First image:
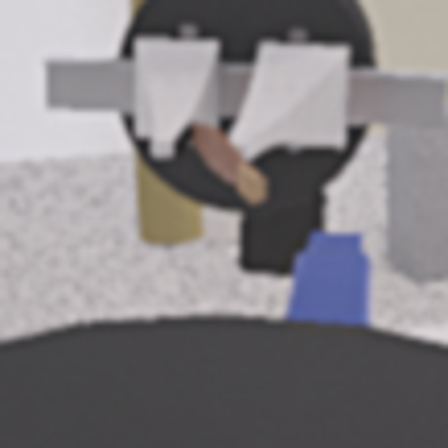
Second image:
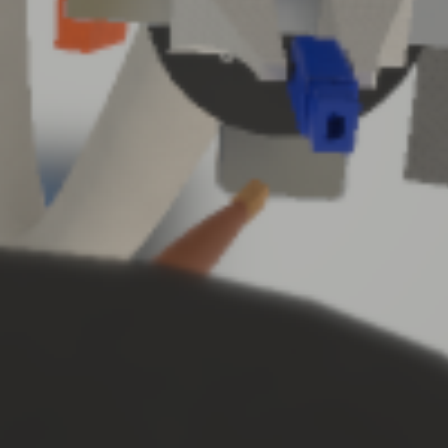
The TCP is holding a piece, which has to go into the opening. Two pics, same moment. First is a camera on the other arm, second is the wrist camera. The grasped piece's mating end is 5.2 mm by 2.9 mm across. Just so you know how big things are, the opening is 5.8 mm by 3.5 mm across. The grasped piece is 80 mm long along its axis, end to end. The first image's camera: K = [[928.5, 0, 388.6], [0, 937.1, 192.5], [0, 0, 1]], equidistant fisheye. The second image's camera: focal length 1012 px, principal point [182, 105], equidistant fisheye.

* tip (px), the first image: [258, 189]
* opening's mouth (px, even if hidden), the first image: [338, 262]
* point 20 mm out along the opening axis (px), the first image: [344, 217]
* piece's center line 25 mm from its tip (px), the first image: [233, 165]
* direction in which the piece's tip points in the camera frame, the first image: [0.35, 0.21, -0.91]
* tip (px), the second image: [260, 193]
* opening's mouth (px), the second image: [336, 127]
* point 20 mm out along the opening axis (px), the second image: [351, 168]
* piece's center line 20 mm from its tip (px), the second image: [224, 227]
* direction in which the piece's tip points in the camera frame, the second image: [0.35, -0.19, 0.92]
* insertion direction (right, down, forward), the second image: [0.01, -0.34, 0.94]
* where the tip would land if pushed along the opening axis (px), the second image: [252, 140]
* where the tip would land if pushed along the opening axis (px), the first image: [238, 240]
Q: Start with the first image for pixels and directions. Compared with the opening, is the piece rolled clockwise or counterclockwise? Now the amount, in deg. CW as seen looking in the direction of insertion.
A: Unclear from this view: somewhere between 21° clockwise and 12° counterclockwise. I'd look again from closer, or from another side.
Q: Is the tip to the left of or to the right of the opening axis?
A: left
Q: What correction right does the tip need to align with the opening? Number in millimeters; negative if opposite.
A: 16
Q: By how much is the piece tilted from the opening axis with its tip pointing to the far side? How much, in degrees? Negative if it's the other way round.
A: -12
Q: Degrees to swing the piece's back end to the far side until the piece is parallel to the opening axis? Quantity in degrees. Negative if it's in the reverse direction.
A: -12
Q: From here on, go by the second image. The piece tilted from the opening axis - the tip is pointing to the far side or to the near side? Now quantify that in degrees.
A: 14° to the far side
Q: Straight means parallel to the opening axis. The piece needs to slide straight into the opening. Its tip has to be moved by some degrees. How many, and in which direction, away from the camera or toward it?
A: 14 degrees, toward the camera.
